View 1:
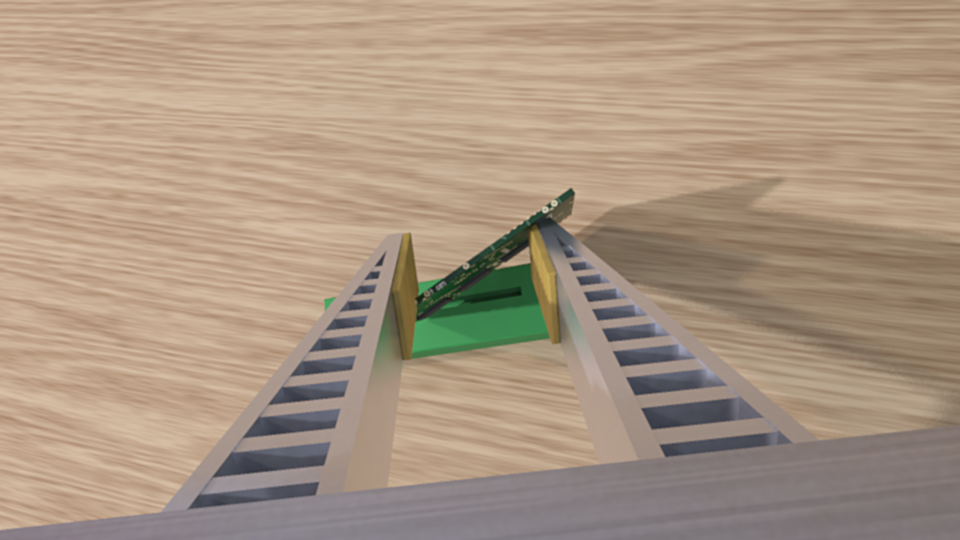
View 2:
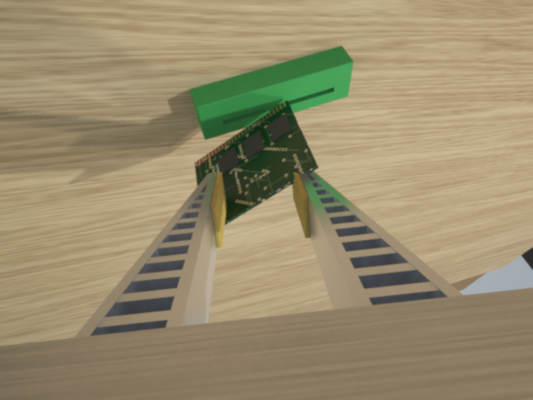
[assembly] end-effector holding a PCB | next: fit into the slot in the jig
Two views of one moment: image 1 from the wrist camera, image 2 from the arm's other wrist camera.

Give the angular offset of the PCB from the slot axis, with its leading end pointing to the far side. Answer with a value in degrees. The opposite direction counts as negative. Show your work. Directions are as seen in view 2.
Leading end at (239, 133)
30 mm back along its center line: (250, 172)
If it were straight, that would be at (260, 180)
The difference has a component of 9.9 px to the near side
At about 1.31 px/mm, that's 9.9 / 1.31 = 7.6 mm
Its rear end leans asin(7.6 / 30) = 15° that way, so its leading end points to the far side
So: 15
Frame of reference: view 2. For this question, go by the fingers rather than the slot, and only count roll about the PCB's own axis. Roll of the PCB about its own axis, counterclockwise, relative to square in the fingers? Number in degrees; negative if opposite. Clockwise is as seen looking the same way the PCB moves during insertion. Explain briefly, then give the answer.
Across its leading end, its midline runs from (196, 162) to (286, 101)
Square in the fingers, that would run from (184, 142) to (293, 123)
So it's rolled about 29° counterclockwise
So: 29
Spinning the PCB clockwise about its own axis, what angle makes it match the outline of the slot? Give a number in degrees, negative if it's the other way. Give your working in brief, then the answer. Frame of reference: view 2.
Across its leading end, its midline runs from (196, 162) to (286, 101)
Matched to the slot, that would run from (185, 144) to (293, 121)
So it's rolled about 26° counterclockwise
So: 26
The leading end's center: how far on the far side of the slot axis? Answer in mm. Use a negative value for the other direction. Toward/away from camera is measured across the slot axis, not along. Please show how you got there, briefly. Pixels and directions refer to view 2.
View 2: leading end at (239, 133), slot at (279, 105)
View 1: leading end at (494, 266), slot at (432, 305)
Let g be the gap along the axis, d the offset away from view 2's camera, and s the offset to the right in view 2
s ≈ -22.6 mm
In view 2 it looks 2.0 mm out along the axis: 0.74 g + 0.67 d + 0.05 s = 2.0
In view 1 it looks -19.2 mm across the axis (down is positive): -0.65 d + 0.76 s = -19.2
Solving: g = 1.4 mm, d = 3.1 mm
So: 3.1
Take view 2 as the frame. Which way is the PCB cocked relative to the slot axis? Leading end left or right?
Right
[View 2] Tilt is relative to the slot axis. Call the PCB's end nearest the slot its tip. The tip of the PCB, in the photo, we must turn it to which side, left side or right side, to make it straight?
left
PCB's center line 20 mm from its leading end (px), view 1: (487, 264)
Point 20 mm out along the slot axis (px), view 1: (408, 292)
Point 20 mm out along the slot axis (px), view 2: (295, 135)
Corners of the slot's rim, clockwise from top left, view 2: (222, 120), (334, 87), (333, 91), (223, 125)
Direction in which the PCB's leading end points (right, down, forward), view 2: [-0.19, -0.67, 0.72]
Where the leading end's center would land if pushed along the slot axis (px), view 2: (239, 131)
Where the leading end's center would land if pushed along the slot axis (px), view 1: (495, 267)
